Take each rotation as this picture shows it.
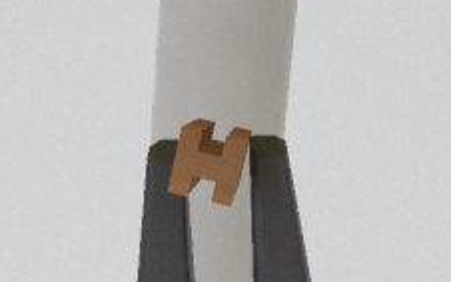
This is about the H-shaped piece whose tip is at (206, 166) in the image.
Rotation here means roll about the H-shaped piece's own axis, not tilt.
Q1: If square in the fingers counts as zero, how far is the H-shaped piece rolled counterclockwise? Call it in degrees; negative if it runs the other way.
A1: -15

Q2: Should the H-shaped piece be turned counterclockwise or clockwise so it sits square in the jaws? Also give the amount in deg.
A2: 15 degrees counterclockwise

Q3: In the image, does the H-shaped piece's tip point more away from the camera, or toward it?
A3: toward
